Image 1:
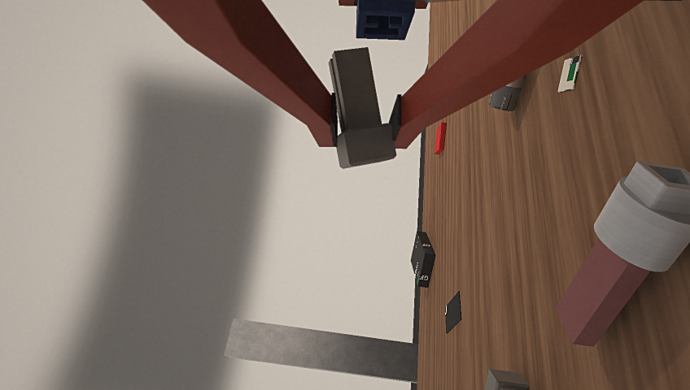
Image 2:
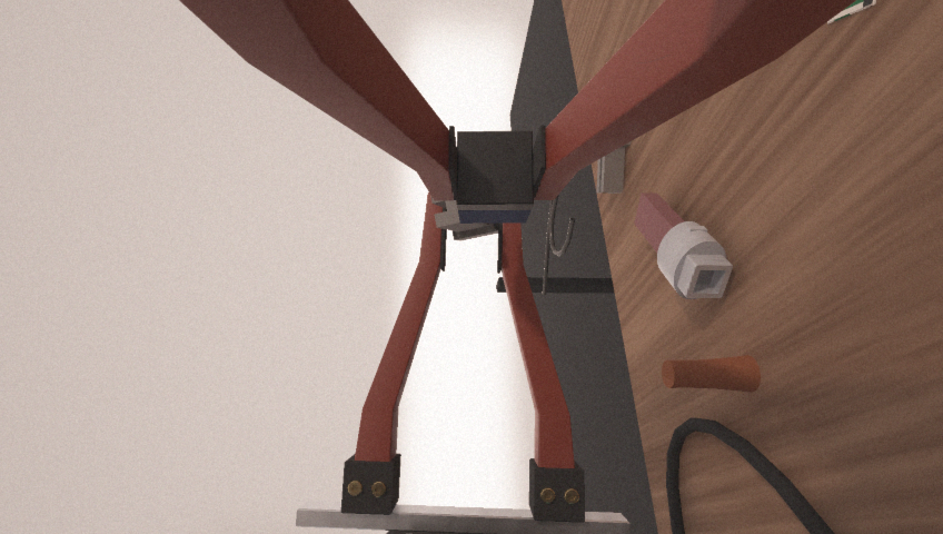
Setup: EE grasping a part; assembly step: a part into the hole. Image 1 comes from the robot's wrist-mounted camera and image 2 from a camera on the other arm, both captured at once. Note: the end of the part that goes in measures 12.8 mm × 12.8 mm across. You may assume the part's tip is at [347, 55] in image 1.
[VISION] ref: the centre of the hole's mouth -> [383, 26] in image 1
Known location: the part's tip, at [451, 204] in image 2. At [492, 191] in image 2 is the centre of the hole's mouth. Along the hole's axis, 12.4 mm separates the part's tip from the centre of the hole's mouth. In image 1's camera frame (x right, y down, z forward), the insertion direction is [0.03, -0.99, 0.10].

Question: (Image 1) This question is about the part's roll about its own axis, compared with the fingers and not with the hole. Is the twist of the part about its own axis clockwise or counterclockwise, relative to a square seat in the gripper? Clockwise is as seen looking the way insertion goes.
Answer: Clockwise
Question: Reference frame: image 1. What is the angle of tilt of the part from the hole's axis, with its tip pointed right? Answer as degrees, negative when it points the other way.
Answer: -11.7
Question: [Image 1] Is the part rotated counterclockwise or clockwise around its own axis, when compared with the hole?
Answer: Clockwise
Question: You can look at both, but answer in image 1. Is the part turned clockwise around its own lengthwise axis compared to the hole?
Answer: Yes
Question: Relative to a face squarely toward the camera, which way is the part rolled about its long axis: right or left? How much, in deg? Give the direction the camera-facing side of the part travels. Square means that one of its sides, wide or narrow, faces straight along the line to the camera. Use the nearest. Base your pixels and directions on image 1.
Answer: 15.5° right
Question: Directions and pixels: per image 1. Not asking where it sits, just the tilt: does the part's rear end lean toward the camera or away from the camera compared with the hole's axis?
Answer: Away
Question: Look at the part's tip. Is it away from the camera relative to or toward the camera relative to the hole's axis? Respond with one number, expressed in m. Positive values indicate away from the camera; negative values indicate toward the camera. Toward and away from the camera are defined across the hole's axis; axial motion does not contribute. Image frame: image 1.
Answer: -0.0019
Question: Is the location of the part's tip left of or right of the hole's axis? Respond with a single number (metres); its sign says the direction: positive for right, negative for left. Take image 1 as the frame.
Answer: -0.0134
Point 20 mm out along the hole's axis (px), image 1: [382, 76]
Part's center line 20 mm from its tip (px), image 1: [357, 107]
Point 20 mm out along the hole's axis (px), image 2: [491, 207]
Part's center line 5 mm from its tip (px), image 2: [455, 206]
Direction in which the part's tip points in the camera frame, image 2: [-0.22, 0.01, -0.97]
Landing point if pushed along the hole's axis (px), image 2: [449, 194]
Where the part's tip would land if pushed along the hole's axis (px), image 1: [348, 23]
